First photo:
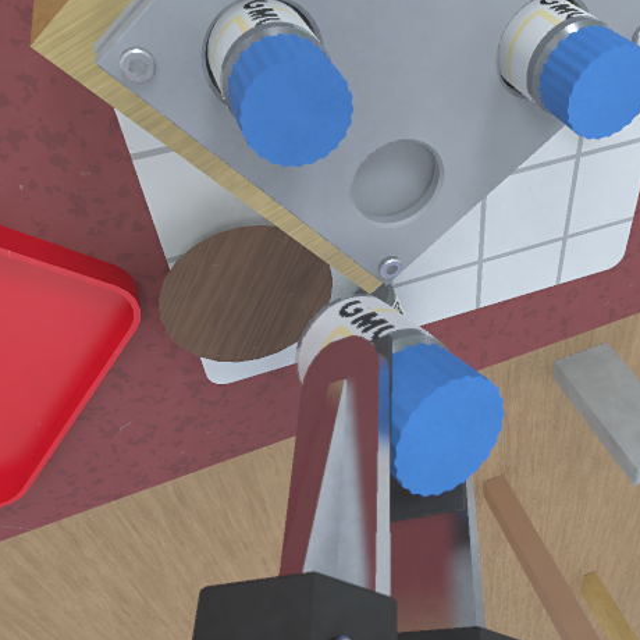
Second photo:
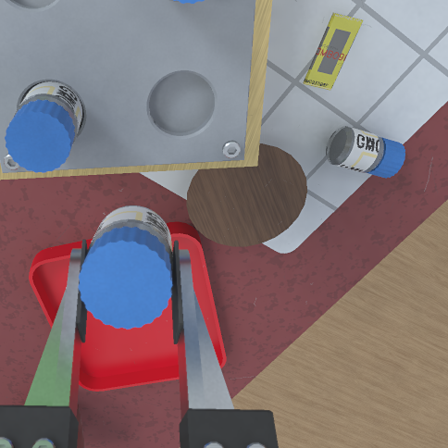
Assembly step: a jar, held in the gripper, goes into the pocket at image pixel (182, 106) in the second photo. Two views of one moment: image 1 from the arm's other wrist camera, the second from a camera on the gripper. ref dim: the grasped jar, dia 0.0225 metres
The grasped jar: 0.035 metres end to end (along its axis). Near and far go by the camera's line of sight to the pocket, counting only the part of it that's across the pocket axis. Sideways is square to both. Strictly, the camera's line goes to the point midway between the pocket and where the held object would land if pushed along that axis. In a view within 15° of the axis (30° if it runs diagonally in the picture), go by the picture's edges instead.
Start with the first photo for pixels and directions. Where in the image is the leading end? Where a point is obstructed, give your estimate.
(342, 343)
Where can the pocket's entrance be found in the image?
(397, 185)
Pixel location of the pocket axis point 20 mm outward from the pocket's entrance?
(428, 227)
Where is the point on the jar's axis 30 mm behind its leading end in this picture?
(432, 420)
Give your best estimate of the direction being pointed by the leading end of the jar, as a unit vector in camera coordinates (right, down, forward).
[-0.52, -0.36, 0.77]
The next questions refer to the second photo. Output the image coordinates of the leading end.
(133, 240)
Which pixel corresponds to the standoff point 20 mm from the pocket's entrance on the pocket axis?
(187, 125)
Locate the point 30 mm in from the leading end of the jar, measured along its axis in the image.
(126, 277)
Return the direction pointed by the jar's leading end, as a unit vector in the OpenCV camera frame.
[0.09, -0.20, 0.98]
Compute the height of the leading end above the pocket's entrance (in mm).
50.2 mm
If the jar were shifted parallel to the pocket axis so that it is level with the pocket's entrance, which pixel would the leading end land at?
(133, 167)
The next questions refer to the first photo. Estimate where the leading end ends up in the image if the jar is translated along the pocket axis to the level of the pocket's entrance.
(282, 209)
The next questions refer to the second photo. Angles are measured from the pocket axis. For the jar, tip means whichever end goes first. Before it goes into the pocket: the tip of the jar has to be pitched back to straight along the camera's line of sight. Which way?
Toward the lens
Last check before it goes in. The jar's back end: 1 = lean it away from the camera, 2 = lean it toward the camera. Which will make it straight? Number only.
1
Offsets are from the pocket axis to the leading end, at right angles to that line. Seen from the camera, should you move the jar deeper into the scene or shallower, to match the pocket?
Shallower
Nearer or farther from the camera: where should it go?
nearer
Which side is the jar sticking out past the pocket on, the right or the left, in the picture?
left
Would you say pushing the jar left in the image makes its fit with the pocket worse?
Yes
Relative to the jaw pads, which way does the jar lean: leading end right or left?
right
